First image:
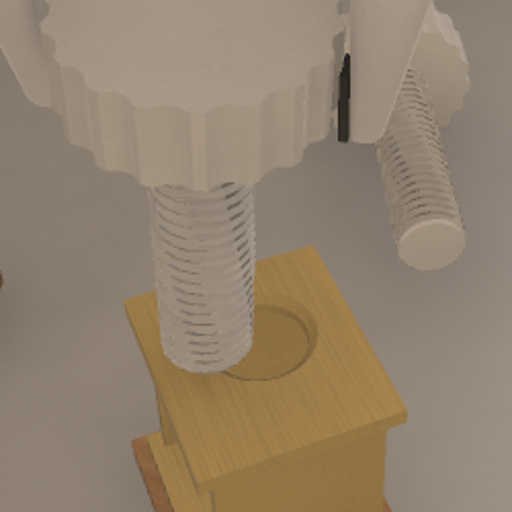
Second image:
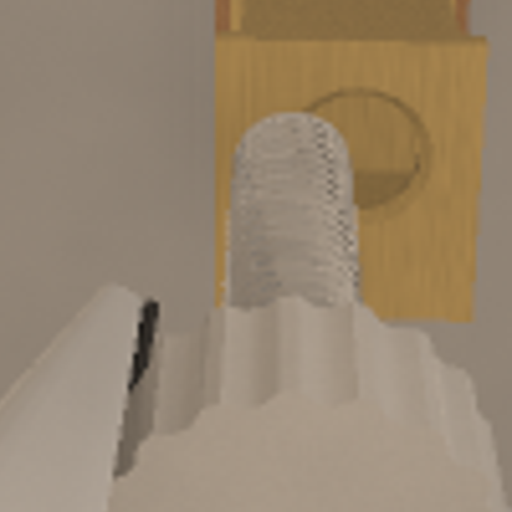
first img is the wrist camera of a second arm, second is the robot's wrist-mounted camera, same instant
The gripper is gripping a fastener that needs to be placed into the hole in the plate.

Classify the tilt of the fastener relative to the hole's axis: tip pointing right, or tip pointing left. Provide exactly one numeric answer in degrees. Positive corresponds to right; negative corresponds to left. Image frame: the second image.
-1

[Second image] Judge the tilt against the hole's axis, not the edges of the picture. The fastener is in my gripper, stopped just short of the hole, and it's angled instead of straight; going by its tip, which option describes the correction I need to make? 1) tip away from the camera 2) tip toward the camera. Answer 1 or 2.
1

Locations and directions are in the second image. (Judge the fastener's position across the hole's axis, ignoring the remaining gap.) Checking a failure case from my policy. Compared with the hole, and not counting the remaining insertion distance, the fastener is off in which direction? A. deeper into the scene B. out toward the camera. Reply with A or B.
B

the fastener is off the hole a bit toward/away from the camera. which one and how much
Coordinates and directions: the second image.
toward, 1.2 mm

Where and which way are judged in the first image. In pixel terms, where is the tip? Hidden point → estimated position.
(207, 337)

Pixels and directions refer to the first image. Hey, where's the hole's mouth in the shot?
(259, 334)

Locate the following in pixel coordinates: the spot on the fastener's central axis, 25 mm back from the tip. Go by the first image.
(204, 262)

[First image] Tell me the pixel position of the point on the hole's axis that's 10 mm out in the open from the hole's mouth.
(257, 303)

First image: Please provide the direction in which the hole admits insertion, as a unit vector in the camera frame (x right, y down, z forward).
[-0.04, 0.73, 0.68]

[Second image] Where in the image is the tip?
(291, 161)

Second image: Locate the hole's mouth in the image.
(357, 158)

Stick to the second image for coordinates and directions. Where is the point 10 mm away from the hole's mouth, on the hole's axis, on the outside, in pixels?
(359, 184)

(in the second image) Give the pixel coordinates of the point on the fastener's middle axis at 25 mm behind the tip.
(292, 246)

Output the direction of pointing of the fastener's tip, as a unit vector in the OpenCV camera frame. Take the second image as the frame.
[-0.01, -0.37, 0.93]

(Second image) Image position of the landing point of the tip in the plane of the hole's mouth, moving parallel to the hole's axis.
(292, 153)

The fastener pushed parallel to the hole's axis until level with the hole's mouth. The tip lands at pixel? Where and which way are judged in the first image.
(208, 348)

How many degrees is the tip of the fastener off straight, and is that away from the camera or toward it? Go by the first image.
5°, away from the camera

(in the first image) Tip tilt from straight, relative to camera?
5° away from the camera.

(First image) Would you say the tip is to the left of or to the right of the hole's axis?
left

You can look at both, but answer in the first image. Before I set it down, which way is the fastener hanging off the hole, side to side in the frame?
Left
